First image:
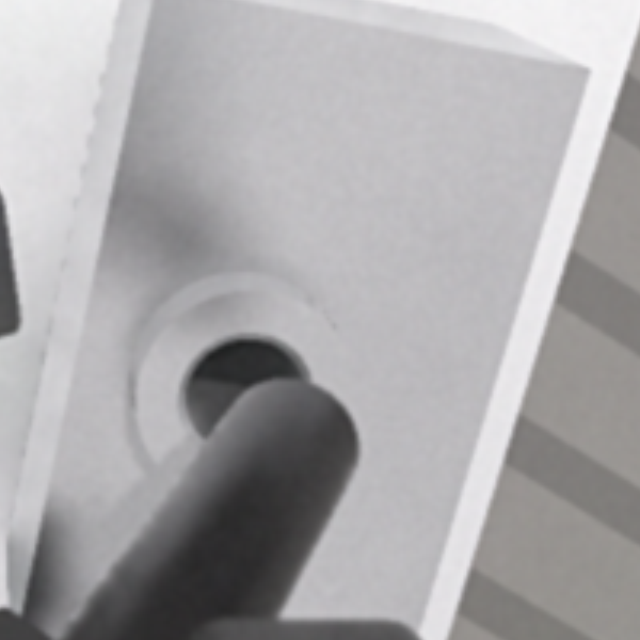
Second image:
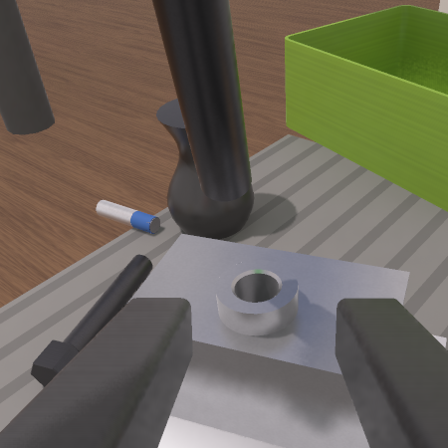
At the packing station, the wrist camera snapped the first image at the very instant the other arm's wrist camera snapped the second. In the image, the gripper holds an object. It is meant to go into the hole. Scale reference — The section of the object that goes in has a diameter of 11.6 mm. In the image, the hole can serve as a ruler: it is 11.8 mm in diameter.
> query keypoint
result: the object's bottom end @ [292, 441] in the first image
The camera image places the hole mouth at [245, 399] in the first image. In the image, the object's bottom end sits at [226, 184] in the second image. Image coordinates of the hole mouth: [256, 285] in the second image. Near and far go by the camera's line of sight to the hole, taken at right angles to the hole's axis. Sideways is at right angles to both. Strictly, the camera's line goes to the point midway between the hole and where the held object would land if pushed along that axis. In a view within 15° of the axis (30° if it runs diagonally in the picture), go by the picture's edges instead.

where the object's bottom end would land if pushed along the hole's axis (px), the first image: [250, 347]
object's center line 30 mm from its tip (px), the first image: [206, 577]
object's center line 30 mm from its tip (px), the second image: [204, 69]
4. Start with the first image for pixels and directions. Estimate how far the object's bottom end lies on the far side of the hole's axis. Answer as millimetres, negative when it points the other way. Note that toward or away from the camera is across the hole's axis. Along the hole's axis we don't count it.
-4.6
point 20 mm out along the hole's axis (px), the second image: [251, 220]
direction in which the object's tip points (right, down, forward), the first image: [0.34, -0.40, 0.85]
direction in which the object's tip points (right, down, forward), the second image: [0.07, 0.47, 0.88]
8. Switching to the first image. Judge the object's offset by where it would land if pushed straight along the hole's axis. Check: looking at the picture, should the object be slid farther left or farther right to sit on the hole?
Farther left
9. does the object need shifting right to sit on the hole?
no
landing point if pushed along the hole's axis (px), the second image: [237, 283]
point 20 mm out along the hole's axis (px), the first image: [272, 465]
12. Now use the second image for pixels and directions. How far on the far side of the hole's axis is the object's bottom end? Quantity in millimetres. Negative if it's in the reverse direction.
+1.3
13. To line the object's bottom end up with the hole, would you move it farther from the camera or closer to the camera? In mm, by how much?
closer, 1.3 mm
